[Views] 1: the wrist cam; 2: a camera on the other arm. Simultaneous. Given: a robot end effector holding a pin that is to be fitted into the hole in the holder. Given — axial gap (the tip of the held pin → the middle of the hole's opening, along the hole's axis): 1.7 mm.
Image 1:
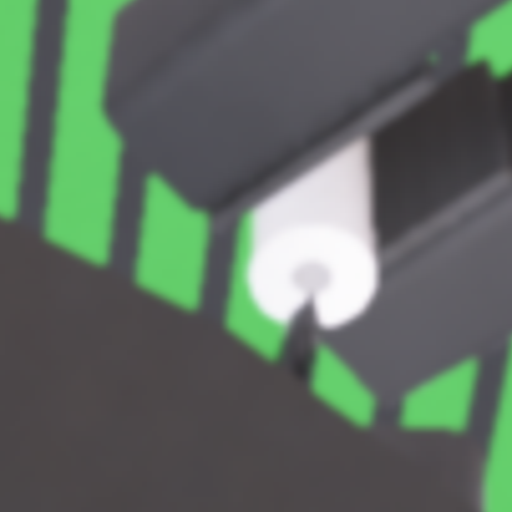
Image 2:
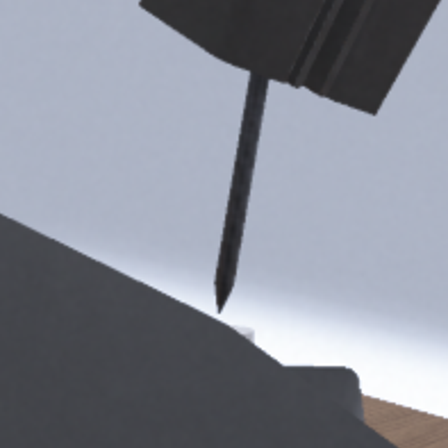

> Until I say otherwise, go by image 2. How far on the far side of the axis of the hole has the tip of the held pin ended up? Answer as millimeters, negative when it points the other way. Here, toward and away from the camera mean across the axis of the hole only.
0.0
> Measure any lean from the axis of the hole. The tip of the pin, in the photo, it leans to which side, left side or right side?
left
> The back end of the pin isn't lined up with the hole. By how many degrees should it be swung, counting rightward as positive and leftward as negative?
-9°
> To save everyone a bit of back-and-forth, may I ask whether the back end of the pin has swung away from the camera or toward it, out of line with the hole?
Away
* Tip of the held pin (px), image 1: (312, 294)
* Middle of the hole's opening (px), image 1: (312, 277)
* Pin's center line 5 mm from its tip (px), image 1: (299, 339)
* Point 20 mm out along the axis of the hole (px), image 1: (313, 496)
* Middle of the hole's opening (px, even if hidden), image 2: (219, 330)
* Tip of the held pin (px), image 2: (219, 314)
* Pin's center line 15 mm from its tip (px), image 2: (243, 172)
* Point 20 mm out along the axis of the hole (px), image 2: (220, 137)
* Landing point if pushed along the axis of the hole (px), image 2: (218, 330)
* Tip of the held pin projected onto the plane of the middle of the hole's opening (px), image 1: (312, 277)
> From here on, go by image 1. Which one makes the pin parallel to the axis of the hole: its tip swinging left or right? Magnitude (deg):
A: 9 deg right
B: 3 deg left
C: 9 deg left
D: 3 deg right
C
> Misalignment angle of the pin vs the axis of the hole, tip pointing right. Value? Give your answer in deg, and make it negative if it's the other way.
9
